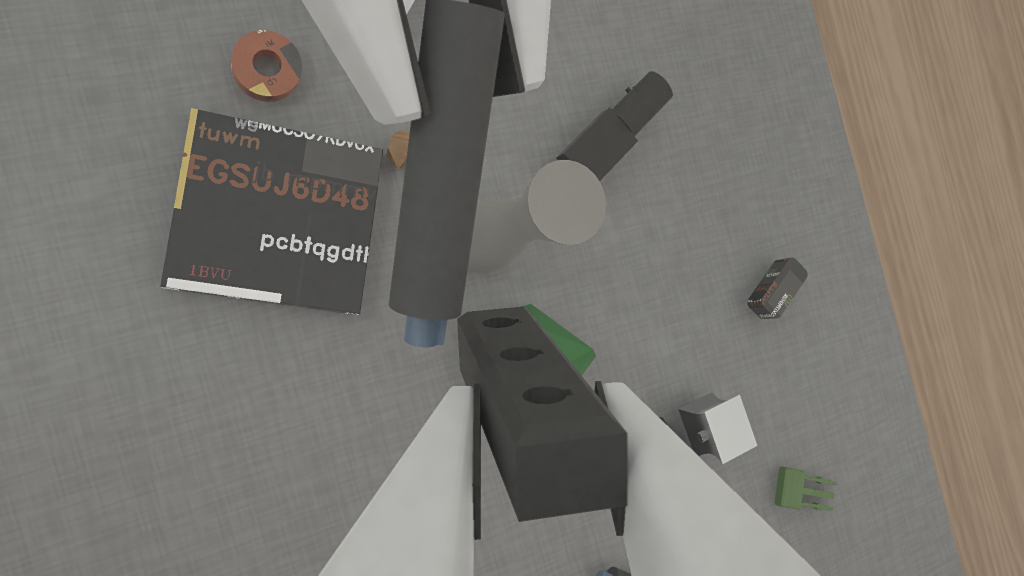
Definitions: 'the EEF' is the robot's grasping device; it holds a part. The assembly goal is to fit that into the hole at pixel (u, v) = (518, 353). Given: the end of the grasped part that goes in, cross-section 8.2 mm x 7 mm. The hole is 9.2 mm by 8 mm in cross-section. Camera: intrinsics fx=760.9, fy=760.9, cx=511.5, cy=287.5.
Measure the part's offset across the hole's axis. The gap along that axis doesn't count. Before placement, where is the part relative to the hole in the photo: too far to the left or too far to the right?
It's too far to the left.

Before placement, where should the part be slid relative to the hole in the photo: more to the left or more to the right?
It should be slid more to the right.

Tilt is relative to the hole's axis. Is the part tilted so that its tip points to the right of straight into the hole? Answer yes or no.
no

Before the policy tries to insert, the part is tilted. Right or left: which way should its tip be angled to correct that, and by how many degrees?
Right, 11 degrees

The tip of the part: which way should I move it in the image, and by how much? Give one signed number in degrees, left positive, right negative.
-11°

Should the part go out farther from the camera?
Yes

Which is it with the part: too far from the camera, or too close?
Too close to the camera, 1 mm.

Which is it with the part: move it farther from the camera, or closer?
Move it farther from the camera, 1 mm.
